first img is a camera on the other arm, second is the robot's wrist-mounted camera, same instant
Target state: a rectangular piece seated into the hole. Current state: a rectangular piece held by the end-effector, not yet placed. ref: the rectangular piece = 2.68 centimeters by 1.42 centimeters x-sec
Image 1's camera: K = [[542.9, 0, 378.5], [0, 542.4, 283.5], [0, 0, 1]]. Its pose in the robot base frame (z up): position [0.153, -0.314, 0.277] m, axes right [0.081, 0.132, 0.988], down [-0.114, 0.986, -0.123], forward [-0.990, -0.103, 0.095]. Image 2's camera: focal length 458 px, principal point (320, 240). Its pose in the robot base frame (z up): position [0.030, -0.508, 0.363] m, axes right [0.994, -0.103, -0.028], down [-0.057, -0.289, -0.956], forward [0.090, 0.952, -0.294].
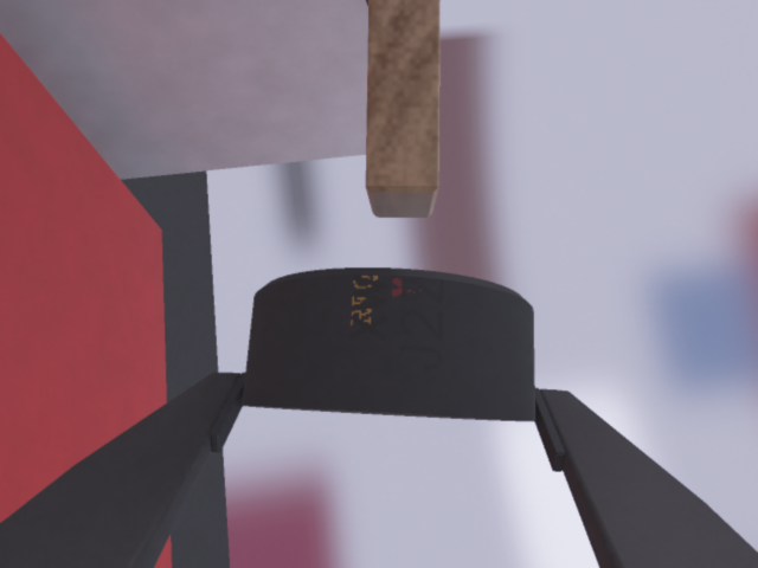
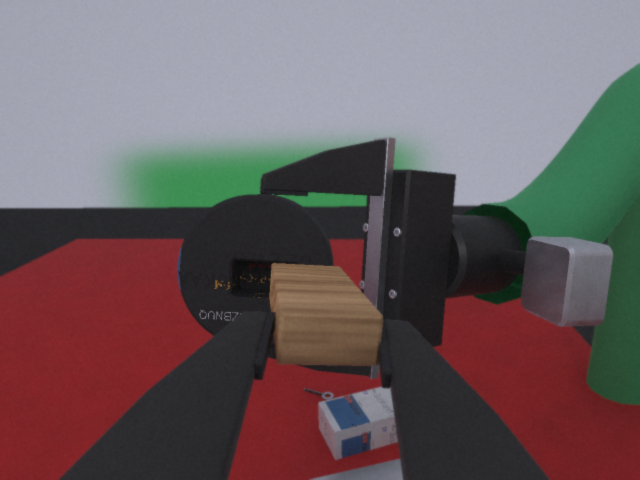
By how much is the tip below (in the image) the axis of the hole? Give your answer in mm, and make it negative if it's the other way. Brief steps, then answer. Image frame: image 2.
Tip at (304, 282), hole at (264, 280)
Gap along the axis ≈ 16.5 mm
Pushed straight in, it lands at (307, 274)
Its miss has a component of 6.2 px up in the image
Scale that way ≈ 2.31 px/mm
Offset = 6.2 / 2.31 = 2.7 mm
Answer: -2.7
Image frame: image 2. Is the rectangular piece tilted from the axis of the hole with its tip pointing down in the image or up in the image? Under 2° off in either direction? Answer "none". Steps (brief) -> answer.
Tip at (304, 282)
50 mm back along its center line: (323, 324)
If it were straight, that would be at (294, 316)
The difference has a component of 7.6 px down in the image
At about 3.46 px/mm, that's 7.6 / 3.46 = 2.2 mm
Its tail end leans asin(2.2 / 50) = 3° that way, so its tip points up in the image
Answer: Up
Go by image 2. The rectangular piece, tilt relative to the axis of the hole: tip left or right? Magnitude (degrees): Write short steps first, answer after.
Tip at (304, 282)
50 mm back along its center line: (323, 324)
If it were straight, that would be at (294, 316)
The difference has a component of 29.4 px right
At about 3.54 px/mm, that's 29.4 / 3.54 = 8.3 mm
Its tail end leans asin(8.3 / 50) = 10° that way, so its tip points left
Answer: Left, 10°
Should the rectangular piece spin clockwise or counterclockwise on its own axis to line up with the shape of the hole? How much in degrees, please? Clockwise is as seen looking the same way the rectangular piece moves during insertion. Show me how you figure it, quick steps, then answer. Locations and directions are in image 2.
Across its tip, its midline runs from (272, 280) to (336, 283)
Matched to the hole, that would run from (272, 281) to (336, 282)
So it's rolled about 1° clockwise
Answer: Counterclockwise, 1°
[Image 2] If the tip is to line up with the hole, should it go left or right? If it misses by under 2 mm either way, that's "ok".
Left
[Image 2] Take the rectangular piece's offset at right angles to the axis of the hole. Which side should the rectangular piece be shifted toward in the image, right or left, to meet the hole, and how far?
Left, 18.4 mm
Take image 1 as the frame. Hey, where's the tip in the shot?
(402, 206)
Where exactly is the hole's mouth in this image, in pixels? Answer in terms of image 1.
(381, 297)
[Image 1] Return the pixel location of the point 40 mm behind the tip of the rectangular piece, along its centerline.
(404, 28)
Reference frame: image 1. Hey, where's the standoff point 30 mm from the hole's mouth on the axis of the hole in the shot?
(388, 183)
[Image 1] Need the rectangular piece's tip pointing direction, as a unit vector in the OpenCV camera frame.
[-0.02, 1.00, -0.08]
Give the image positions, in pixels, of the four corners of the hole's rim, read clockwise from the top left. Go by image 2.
(231, 260), (298, 264), (296, 300), (230, 296)
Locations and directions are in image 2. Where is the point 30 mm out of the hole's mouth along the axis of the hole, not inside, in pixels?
(252, 296)
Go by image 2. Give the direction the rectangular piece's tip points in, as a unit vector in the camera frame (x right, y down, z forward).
[-0.14, -0.15, 0.98]
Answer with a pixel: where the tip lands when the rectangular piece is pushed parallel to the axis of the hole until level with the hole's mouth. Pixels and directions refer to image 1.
(398, 279)
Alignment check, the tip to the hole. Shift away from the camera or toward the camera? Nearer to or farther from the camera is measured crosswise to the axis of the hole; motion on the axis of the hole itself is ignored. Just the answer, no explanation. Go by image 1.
Away
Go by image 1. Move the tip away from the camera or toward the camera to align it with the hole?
Away
